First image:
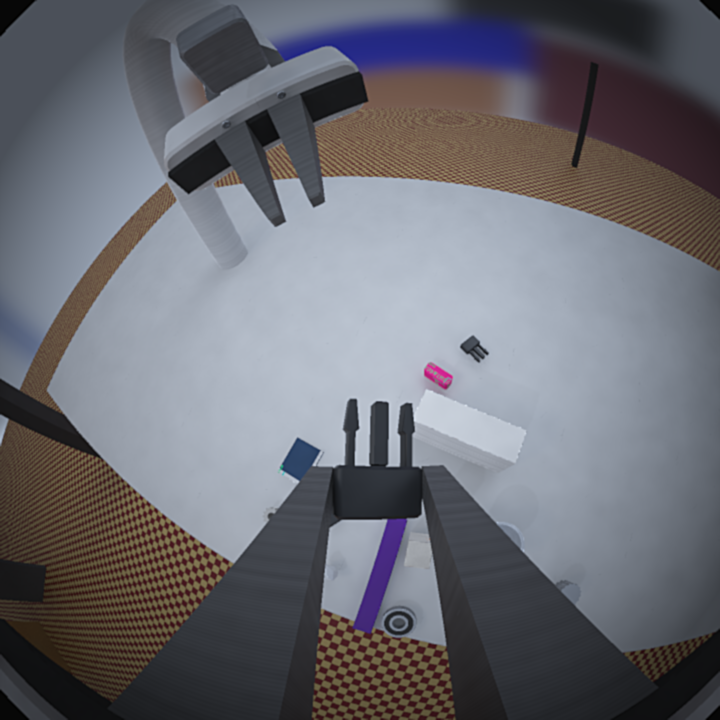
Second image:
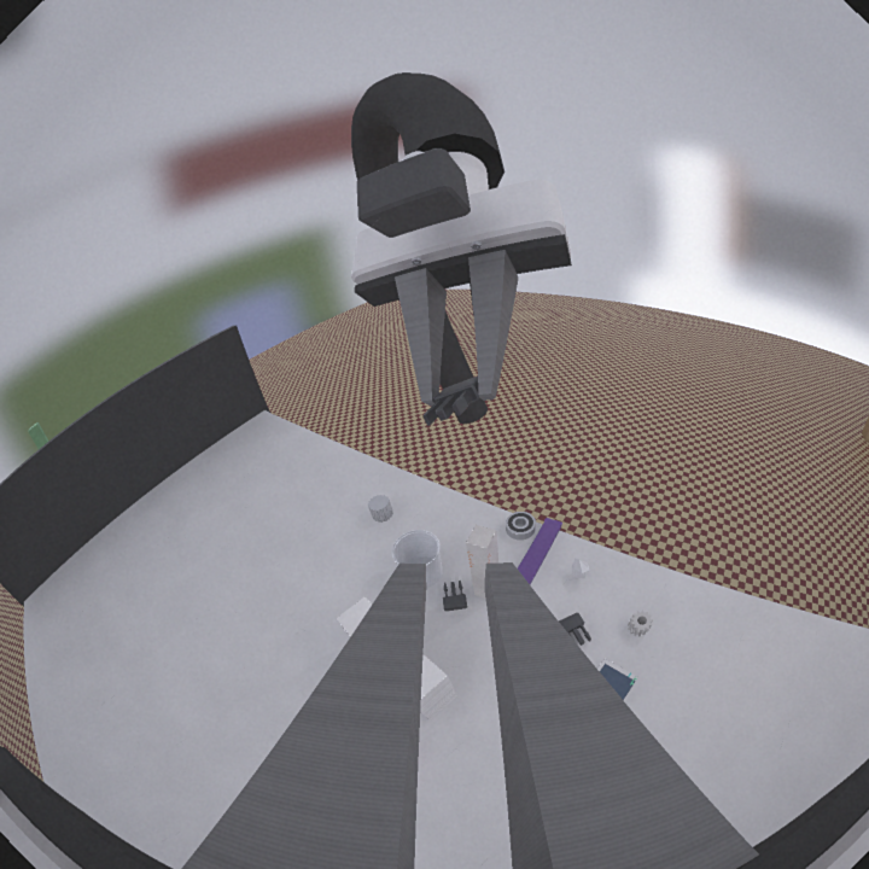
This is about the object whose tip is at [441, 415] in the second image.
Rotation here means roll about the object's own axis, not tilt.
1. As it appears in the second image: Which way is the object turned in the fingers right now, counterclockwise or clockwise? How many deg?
Counterclockwise, 13 deg
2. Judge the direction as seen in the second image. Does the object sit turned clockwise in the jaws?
No
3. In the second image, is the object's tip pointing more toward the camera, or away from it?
Toward
